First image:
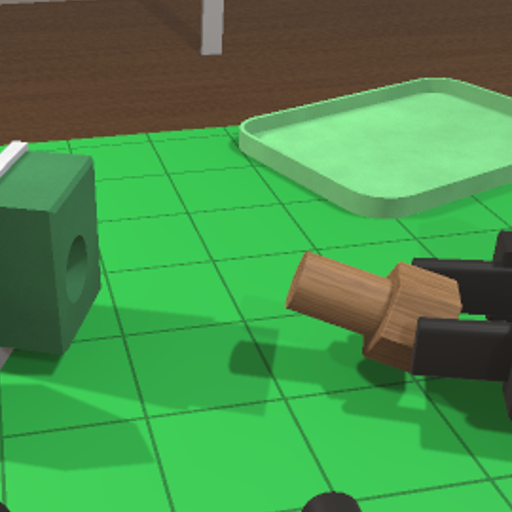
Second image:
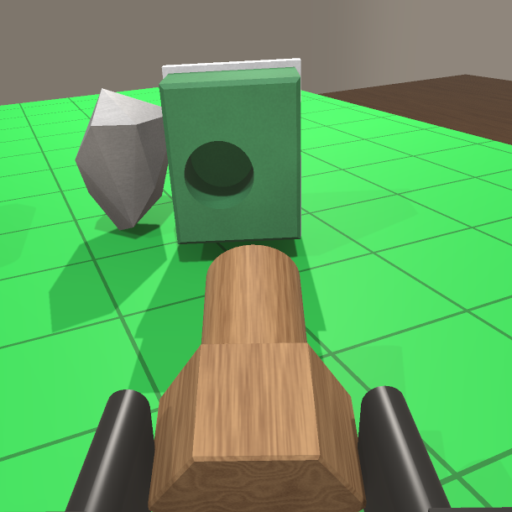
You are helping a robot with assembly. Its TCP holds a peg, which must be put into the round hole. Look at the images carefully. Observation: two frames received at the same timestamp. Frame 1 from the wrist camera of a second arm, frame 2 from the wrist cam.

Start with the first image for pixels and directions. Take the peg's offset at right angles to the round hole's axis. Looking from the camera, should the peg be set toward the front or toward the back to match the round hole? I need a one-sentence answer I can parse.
It should be set toward the front.
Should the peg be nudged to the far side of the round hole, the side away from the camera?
No
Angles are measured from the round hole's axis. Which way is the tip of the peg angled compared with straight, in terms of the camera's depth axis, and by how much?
Toward the camera, 8°
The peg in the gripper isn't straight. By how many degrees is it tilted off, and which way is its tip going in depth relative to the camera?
8°, tip toward the camera
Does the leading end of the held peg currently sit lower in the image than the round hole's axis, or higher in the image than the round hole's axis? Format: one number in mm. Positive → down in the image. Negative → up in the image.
-4.8
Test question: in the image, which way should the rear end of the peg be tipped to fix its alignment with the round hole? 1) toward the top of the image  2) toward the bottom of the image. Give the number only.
1
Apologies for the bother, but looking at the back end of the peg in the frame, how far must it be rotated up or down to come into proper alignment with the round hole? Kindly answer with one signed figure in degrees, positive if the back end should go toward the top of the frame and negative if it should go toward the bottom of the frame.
+13°
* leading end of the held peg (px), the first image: (296, 279)
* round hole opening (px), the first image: (76, 269)
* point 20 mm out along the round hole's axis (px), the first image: (131, 275)
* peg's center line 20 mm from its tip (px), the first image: (350, 298)
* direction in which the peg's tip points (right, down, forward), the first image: [-0.94, -0.33, 0.04]
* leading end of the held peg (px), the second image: (253, 281)
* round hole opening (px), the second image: (219, 176)
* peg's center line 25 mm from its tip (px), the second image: (254, 370)
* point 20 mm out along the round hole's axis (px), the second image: (216, 195)
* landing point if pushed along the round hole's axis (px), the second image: (251, 177)
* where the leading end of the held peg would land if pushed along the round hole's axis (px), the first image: (86, 256)
